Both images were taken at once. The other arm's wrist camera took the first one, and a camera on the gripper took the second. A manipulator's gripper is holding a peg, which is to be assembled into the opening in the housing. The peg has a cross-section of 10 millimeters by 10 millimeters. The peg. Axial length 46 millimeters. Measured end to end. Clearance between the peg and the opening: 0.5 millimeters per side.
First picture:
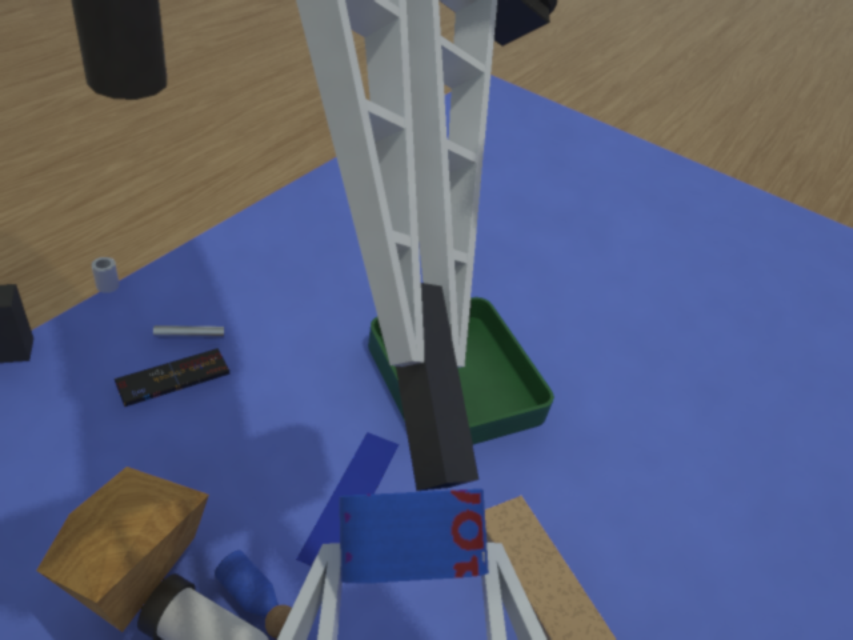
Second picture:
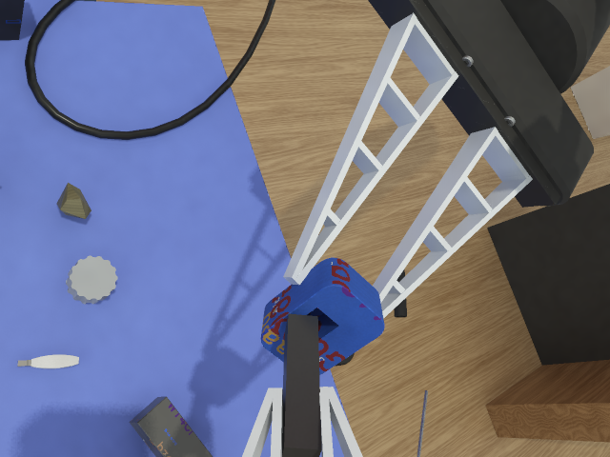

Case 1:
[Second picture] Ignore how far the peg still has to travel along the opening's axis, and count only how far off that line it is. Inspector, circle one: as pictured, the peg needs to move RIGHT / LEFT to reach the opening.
Right

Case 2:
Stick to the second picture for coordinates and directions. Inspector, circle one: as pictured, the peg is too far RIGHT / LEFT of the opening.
Left

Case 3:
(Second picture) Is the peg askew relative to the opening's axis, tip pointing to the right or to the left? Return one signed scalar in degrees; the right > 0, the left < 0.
-1

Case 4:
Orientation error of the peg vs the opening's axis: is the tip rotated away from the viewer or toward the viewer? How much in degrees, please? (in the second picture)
8° toward

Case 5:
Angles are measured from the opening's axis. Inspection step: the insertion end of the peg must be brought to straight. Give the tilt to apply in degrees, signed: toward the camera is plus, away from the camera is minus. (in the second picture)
-8°

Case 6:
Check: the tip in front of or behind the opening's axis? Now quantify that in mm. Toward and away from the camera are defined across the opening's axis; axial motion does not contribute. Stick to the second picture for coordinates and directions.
1 mm in front

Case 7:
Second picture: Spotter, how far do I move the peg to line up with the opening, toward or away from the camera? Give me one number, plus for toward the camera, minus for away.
-1 mm

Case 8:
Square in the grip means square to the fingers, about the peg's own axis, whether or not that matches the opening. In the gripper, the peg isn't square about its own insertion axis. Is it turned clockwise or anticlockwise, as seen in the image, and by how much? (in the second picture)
clockwise, 8°

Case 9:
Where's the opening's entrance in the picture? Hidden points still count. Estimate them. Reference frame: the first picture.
(428, 491)

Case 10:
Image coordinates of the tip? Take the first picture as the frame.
(447, 485)

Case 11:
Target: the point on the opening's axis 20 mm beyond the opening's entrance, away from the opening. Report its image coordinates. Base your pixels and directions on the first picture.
(424, 398)

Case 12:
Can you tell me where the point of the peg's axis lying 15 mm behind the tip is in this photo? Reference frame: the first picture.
(435, 418)

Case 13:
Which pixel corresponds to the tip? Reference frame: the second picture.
(301, 324)

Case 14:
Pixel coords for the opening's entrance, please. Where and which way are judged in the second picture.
(316, 325)

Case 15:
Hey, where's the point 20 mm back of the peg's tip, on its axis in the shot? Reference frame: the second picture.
(300, 375)

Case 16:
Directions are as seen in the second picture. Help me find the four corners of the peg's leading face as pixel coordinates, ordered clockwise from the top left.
(288, 313), (318, 316), (313, 335), (284, 332)

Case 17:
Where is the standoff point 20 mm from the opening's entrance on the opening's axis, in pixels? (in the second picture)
(316, 369)

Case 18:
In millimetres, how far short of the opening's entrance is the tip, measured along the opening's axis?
1 mm

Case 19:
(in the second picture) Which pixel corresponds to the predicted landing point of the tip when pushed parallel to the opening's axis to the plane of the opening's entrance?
(301, 322)

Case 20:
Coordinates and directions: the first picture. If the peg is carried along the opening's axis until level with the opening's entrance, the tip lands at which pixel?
(448, 490)
